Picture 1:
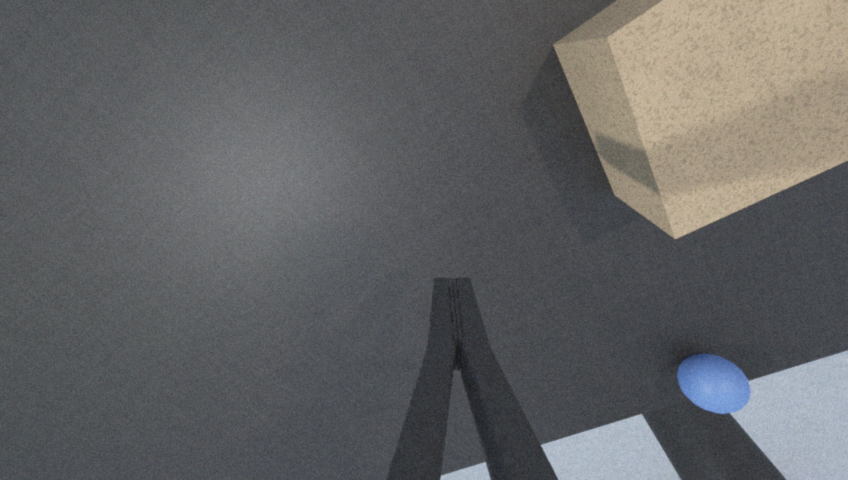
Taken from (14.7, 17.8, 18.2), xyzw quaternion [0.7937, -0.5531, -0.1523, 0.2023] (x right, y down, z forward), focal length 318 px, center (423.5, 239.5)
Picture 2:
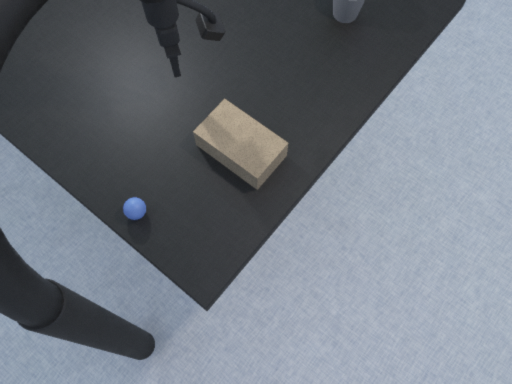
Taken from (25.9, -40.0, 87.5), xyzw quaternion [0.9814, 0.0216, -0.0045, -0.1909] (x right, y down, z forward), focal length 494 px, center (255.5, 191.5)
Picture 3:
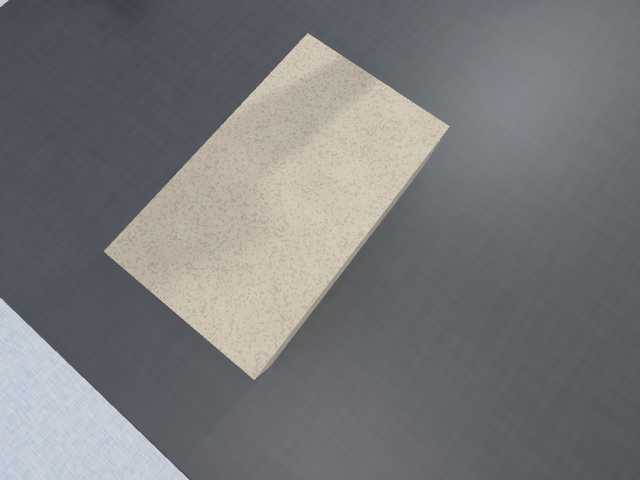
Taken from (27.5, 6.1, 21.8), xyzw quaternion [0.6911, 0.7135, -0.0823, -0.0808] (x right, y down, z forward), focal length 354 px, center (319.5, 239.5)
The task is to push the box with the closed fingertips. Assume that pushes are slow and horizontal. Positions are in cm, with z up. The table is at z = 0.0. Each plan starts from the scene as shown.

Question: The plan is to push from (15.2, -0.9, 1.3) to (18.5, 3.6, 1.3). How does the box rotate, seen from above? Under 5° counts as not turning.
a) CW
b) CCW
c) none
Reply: a

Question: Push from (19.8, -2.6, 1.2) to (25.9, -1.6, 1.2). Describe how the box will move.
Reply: It slides, and turns counterclockwise by about 20° (seen from above).

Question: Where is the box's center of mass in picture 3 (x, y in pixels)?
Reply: (288, 204)

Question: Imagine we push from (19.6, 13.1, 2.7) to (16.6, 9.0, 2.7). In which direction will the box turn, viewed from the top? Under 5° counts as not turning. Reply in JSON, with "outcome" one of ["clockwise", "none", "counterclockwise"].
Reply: {"outcome": "counterclockwise"}
